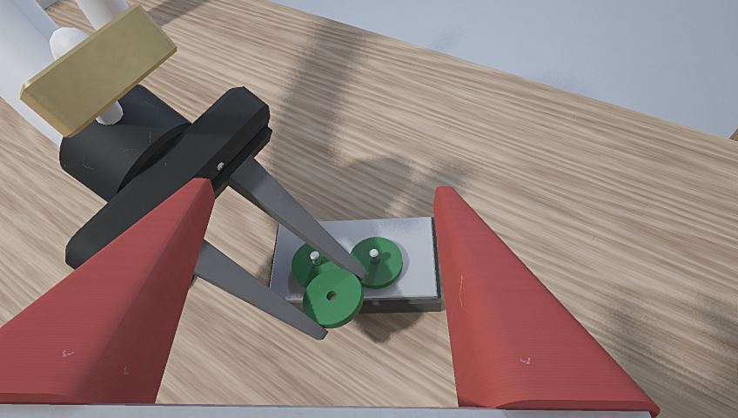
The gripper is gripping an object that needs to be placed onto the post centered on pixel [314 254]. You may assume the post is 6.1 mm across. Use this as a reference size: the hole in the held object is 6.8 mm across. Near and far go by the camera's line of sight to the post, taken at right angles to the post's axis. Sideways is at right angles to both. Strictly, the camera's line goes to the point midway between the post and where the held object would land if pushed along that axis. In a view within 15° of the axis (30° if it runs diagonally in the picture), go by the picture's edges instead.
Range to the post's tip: 31.0 cm
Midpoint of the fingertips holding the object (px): (344, 305)
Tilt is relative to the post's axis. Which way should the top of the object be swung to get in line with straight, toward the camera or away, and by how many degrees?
Toward the camera, 9.3°
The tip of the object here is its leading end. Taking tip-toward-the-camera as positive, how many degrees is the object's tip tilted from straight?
9.3 degrees
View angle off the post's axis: 31.3°
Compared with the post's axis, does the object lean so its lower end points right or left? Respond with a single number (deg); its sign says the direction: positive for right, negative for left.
6.6
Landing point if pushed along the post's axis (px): (336, 303)
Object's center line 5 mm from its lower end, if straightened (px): (333, 297)
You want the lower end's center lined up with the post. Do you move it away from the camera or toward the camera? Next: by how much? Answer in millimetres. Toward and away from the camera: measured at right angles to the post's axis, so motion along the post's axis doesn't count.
Away, 40.7 mm
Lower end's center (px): (334, 300)
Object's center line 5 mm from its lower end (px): (332, 296)
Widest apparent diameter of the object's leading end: 62 px
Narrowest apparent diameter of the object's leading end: 50 px
